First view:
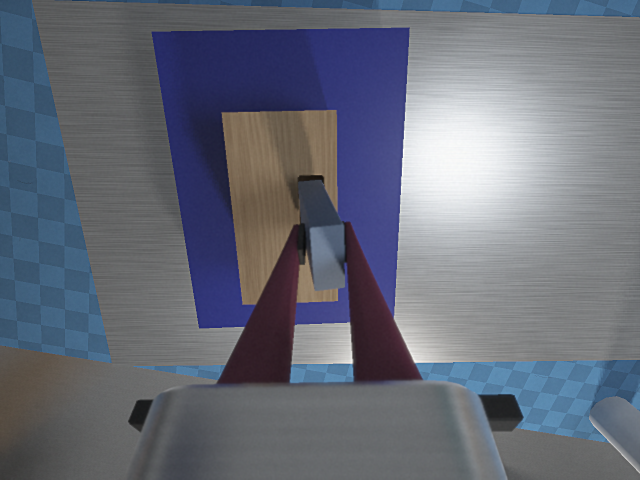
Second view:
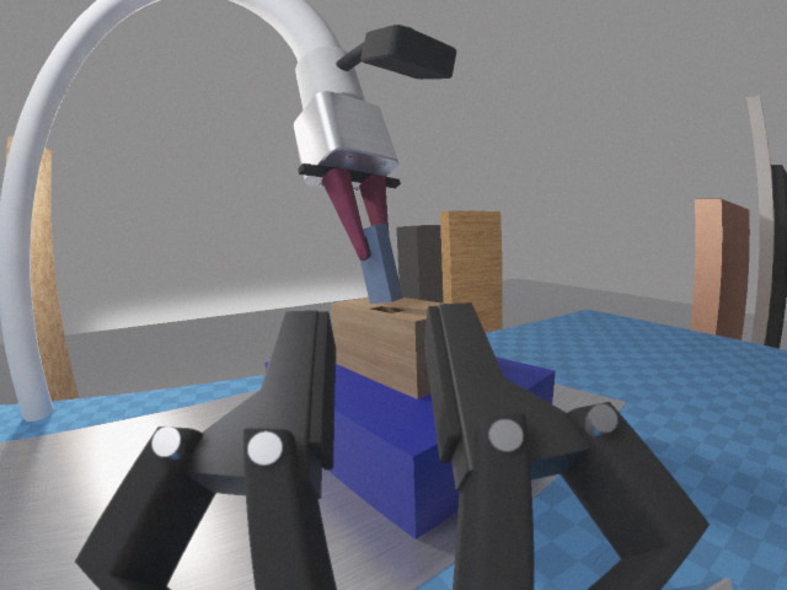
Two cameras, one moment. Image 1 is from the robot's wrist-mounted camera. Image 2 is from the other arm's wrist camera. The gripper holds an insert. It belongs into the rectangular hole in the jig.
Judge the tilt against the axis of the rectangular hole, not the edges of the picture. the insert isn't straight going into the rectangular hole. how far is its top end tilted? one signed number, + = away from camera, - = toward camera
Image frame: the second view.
+3.3°

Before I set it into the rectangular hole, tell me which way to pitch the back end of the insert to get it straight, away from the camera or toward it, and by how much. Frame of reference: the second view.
Toward the camera by 3.3°

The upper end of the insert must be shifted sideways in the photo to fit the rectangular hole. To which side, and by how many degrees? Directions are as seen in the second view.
Right, 9.7°

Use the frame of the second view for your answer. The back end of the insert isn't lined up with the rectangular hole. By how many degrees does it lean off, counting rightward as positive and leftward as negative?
-9.7°
